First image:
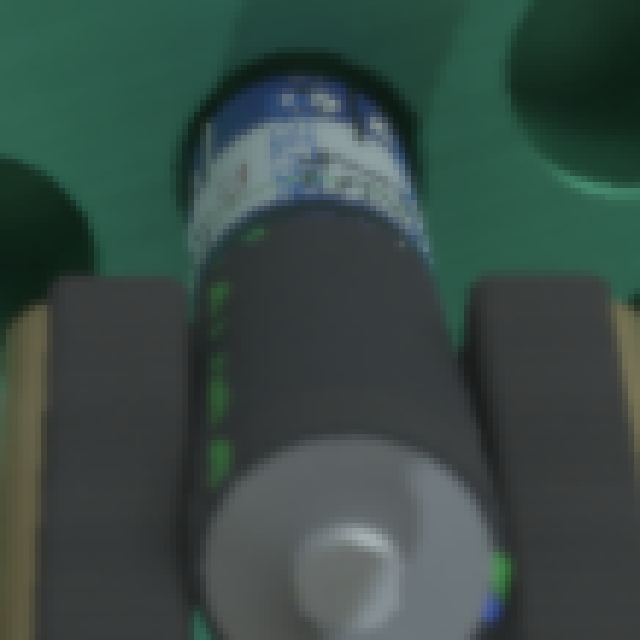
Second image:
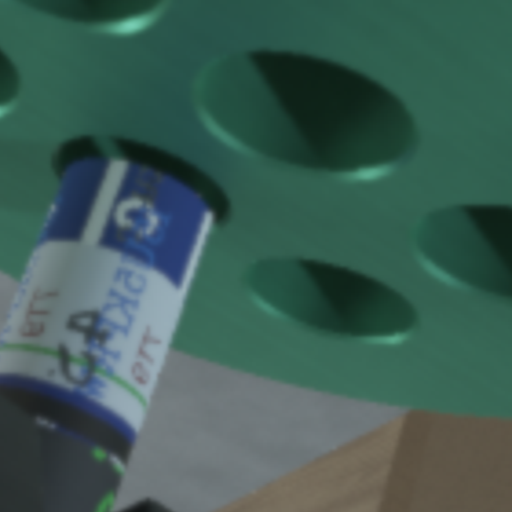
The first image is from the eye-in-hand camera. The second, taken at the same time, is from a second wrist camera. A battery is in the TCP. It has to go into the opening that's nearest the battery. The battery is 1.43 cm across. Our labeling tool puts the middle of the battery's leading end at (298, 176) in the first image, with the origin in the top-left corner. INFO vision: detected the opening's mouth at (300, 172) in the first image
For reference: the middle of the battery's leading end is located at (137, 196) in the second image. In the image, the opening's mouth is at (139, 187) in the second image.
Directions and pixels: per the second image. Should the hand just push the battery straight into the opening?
Yes. It's lined up and straight, so guide it straight in.
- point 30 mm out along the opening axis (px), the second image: (27, 483)
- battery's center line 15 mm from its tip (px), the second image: (84, 339)
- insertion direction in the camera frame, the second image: [0.38, -0.86, 0.34]
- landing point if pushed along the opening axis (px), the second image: (140, 189)
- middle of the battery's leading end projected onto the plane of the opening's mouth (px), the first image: (297, 171)
